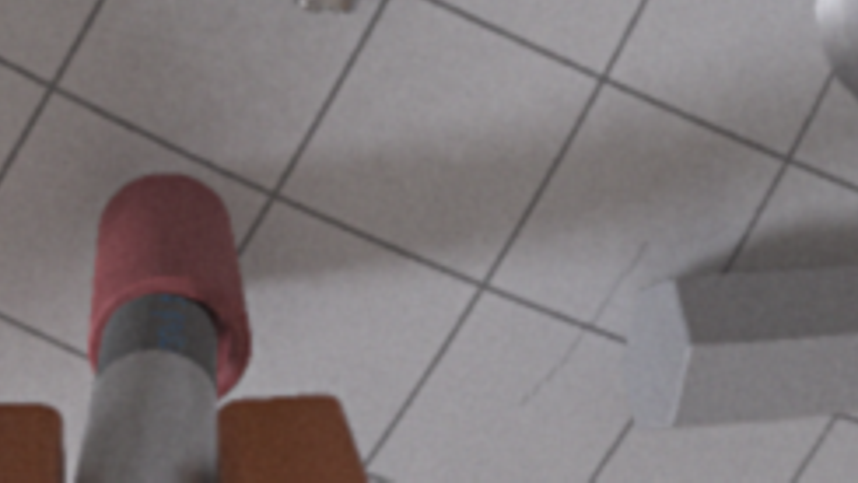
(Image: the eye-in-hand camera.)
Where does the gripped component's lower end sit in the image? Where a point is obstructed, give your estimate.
(159, 342)
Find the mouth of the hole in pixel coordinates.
(170, 349)
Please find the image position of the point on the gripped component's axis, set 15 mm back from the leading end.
(153, 408)
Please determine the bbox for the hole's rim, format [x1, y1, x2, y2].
[110, 297, 230, 399]
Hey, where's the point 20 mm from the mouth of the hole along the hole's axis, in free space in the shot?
(174, 447)
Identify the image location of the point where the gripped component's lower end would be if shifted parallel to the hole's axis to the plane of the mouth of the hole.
(159, 329)
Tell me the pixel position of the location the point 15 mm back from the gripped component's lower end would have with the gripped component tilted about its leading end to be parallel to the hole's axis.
(161, 414)
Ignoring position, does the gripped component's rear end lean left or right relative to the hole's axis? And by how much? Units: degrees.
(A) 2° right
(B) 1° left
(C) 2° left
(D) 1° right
C
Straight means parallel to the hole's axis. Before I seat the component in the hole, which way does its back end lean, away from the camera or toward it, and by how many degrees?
Toward the camera, by 2 degrees.
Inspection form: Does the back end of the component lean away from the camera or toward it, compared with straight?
The back end leans 2° toward the camera.
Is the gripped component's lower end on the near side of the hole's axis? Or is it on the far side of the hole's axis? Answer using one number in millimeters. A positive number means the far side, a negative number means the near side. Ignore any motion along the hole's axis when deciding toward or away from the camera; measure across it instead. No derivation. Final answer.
-2
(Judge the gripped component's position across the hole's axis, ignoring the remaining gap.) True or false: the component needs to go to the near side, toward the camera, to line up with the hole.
False
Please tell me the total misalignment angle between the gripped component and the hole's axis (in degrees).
3
